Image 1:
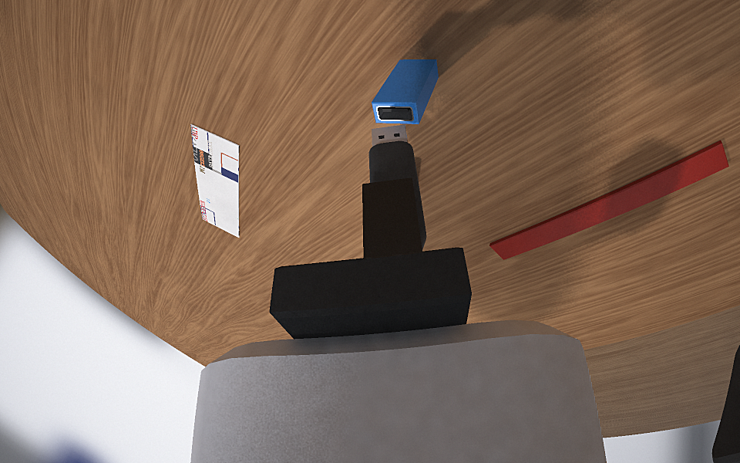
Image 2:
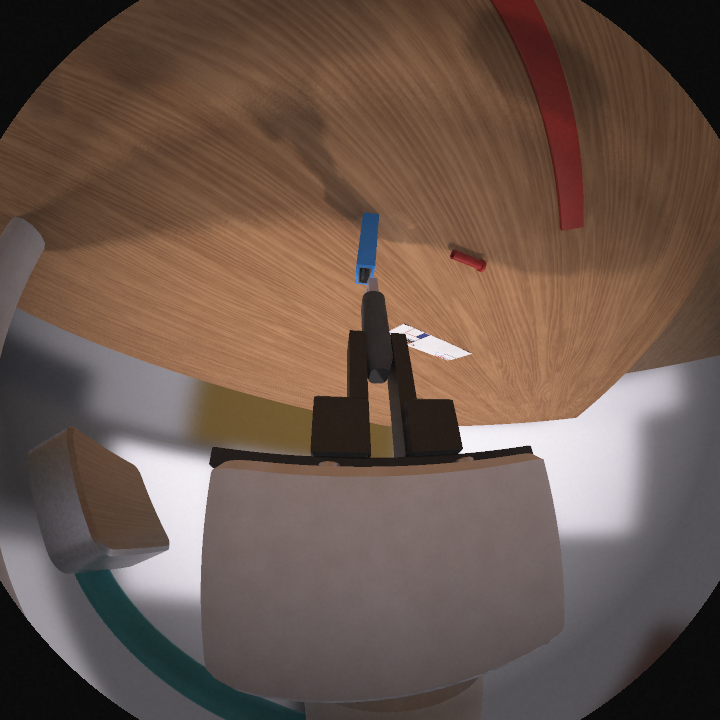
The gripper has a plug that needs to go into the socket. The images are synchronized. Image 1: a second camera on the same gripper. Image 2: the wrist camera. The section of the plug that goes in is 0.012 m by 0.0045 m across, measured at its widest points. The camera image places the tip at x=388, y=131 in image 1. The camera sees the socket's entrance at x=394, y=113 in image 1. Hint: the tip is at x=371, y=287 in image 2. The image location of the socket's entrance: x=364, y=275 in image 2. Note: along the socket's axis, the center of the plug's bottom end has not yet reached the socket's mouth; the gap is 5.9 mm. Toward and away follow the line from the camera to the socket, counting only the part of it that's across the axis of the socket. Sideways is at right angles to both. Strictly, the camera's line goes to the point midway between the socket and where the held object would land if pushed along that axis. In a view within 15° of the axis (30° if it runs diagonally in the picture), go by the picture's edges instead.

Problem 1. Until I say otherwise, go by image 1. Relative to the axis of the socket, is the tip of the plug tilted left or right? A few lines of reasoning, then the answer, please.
Tip at x=388, y=131
20 mm back along its center line: x=392, y=169
If it were straight, that would be at x=371, y=166
The difference has a component of 20.8 px right
At about 3.16 px/mm, that's 20.8 / 3.16 = 6.6 mm
Its back end leans asin(6.6 / 20) = 19° that way, so its tip points left
Final answer: Left
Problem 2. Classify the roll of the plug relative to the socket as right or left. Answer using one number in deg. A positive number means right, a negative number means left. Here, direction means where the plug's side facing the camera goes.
3
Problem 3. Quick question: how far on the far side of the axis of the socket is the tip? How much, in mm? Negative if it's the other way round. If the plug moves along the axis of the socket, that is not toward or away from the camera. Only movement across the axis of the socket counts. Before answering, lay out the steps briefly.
Image 1: tip at x=388, y=131, socket at x=394, y=113
Image 2: tip at x=371, y=287, socket at x=364, y=275
Let g be the gap along the axis, d the offset away from image 1's camera, and s the offset to the right in image 1
s ≈ 1.0 mm
In image 1 it looks 6.6 mm out along the axis: 0.58 g + 0.81 d - 0.01 s = 6.6
In image 2 it looks 3.8 mm across the axis (right is positive): 0.85 d + 0.53 s = 3.8
Solving: g = 6.0 mm, d = 3.8 mm
Final answer: 3.8
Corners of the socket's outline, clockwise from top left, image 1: x=377, y=107, x=411, y=107, x=413, y=120, x=379, y=119
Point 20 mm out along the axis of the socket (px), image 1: x=378, y=145
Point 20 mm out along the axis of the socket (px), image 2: x=361, y=309
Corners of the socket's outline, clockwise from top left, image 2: x=360, y=267, x=370, y=268, x=368, y=283, x=358, y=282
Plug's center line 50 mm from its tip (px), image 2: x=378, y=369
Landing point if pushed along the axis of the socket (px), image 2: x=371, y=277
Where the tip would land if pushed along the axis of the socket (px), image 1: x=393, y=122
